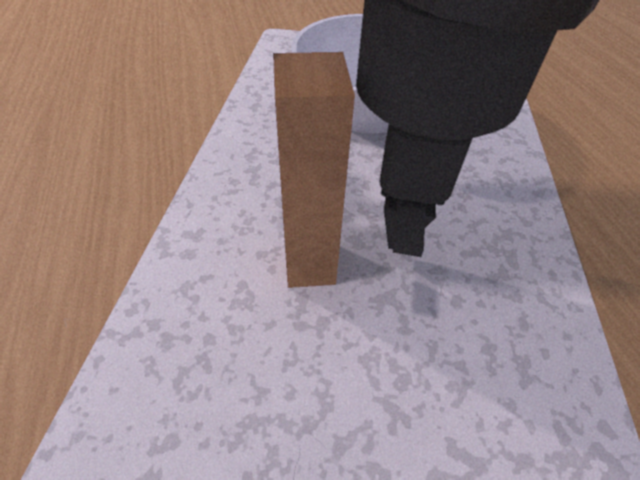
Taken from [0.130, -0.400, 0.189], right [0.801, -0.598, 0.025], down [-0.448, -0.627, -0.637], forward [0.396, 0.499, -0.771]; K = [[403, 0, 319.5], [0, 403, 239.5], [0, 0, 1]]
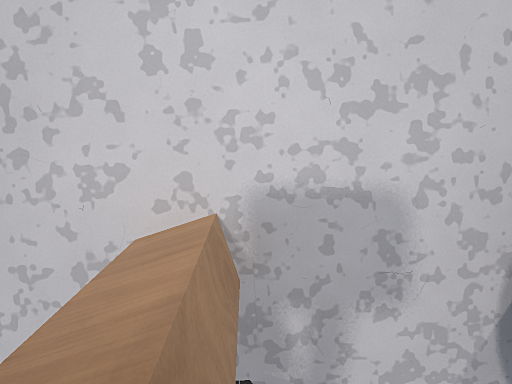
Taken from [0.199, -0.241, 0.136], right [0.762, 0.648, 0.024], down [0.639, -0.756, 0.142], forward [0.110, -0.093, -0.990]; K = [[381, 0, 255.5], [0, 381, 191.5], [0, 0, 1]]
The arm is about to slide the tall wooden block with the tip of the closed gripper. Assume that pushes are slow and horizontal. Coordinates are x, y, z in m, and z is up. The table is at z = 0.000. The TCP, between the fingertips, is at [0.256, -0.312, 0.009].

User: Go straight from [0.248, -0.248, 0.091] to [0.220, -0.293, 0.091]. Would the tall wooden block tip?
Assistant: Yes

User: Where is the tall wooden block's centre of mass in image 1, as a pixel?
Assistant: [310, 190]
